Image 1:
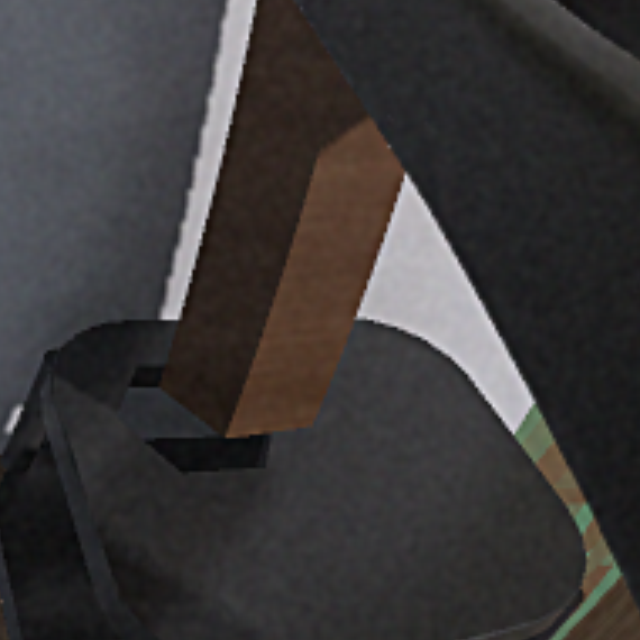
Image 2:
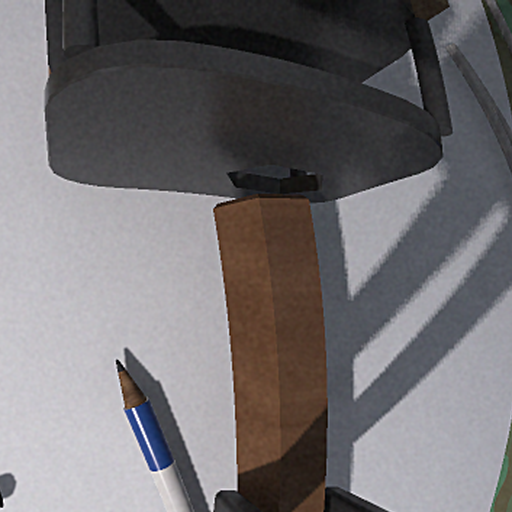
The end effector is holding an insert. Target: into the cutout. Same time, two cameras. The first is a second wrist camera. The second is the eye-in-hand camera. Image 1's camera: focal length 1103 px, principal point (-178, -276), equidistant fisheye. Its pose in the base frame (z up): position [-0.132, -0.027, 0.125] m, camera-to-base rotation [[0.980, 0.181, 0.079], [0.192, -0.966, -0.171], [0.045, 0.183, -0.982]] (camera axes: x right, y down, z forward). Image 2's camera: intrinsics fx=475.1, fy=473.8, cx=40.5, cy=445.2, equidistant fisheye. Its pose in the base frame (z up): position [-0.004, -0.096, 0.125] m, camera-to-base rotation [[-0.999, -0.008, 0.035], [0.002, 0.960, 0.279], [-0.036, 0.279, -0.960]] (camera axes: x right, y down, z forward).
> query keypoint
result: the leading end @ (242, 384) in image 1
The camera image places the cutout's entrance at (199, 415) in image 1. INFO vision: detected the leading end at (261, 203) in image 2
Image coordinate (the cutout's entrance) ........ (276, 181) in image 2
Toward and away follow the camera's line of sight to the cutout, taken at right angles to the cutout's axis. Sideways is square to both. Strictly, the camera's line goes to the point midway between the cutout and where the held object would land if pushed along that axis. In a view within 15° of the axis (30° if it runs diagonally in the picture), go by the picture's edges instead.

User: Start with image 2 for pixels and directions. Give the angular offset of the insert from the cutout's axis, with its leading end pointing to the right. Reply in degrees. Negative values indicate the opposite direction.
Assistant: -7.8

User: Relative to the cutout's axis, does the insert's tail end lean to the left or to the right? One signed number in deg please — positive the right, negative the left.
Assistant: 7.8

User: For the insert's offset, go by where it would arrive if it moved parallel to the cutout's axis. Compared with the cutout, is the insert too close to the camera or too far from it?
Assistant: Too close
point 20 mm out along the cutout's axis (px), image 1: (252, 308)
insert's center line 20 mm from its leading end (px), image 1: (279, 274)
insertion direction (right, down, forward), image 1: [-0.19, 0.97, 0.17]
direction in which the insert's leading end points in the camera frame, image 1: [-0.05, 0.98, 0.20]
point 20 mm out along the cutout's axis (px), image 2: (278, 263)
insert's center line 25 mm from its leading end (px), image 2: (275, 310)
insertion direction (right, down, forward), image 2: [0.00, -0.96, -0.28]
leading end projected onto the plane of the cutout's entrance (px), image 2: (260, 178)
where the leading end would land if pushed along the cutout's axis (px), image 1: (225, 415)
